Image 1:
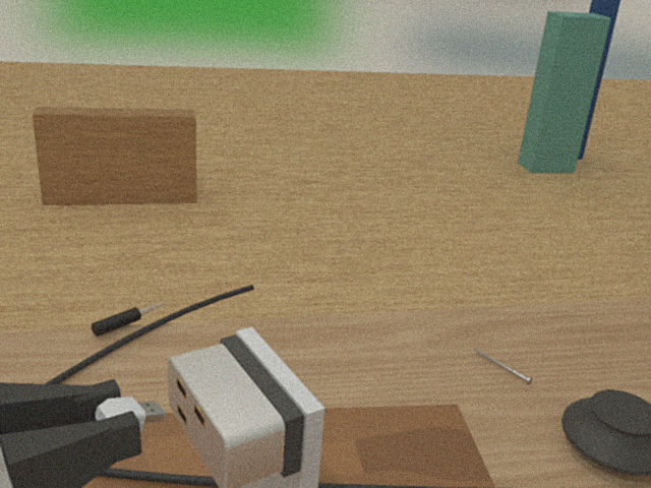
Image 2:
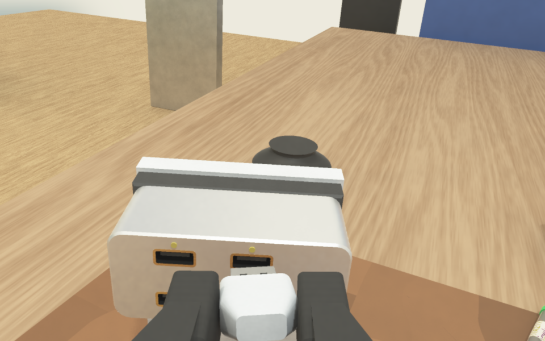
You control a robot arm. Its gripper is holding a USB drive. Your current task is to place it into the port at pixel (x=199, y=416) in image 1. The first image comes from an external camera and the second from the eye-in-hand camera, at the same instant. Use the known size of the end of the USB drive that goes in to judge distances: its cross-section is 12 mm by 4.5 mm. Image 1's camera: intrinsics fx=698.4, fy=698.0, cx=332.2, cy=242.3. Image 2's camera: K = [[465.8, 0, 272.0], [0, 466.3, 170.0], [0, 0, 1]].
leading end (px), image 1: (159, 410)
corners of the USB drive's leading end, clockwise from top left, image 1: (154, 400), (166, 412), (164, 421), (152, 408)
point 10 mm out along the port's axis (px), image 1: (180, 421)
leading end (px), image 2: (252, 274)
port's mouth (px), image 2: (251, 262)
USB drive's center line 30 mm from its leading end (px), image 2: (261, 327)
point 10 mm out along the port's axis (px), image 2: (249, 282)
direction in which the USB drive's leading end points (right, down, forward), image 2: [-0.11, -0.16, 0.98]
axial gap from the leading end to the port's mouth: 21.0 mm
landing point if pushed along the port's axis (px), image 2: (255, 232)
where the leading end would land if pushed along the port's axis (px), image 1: (199, 398)
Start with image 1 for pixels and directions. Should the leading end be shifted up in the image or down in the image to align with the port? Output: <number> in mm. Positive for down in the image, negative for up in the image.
8.4
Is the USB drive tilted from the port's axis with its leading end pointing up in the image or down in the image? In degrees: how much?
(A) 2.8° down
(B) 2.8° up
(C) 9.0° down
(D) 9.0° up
C
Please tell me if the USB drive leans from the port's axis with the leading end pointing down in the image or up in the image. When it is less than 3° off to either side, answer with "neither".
down
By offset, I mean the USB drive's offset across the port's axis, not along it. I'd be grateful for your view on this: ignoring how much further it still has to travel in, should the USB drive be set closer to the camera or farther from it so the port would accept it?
farther
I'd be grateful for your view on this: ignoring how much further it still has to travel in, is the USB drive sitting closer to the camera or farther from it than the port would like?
closer
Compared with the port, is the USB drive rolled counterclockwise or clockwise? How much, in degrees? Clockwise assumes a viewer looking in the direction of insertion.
counterclockwise, 3.5°
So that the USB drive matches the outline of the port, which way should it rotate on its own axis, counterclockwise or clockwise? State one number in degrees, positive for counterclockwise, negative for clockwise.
-3.5
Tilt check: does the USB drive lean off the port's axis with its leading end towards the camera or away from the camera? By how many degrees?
away, 15.9°
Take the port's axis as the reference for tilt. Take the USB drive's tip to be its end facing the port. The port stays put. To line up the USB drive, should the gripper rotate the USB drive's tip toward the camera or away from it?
Rotate the tip 15.9° toward the camera.
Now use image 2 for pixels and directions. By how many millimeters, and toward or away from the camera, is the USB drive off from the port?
11.9 mm toward the camera.
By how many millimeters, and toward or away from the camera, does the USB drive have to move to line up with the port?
11.9 mm away from the camera.
